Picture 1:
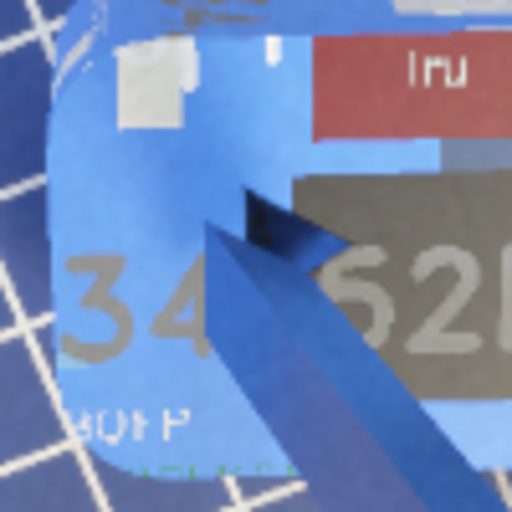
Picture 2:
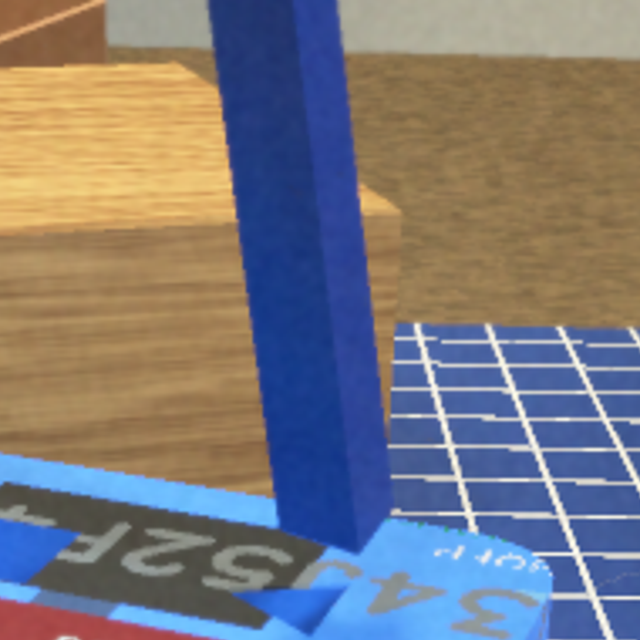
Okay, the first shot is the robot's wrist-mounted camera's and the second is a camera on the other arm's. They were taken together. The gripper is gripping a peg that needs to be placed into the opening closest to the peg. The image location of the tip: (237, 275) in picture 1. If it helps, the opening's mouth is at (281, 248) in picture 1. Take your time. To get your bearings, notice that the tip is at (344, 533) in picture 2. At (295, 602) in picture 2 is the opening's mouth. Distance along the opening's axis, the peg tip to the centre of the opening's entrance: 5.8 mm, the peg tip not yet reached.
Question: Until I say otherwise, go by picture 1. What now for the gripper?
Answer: Tilt the peg's rear end 9.3 degrees left, pivoting on its tip. Shift the peg 3.3 mm right. Then slide it straight in.
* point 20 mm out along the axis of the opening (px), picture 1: (298, 335)
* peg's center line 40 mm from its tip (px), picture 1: (381, 462)
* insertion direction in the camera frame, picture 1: [-0.03, -0.47, 0.88]
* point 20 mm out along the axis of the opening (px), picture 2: (306, 331)
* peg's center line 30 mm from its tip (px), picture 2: (290, 96)
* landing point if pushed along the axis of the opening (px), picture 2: (340, 609)
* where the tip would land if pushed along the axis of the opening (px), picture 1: (234, 251)
